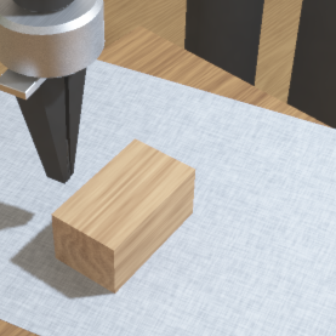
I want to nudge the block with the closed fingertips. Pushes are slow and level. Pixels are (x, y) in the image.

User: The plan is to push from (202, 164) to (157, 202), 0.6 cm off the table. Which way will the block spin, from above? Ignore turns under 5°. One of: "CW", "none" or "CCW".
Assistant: none
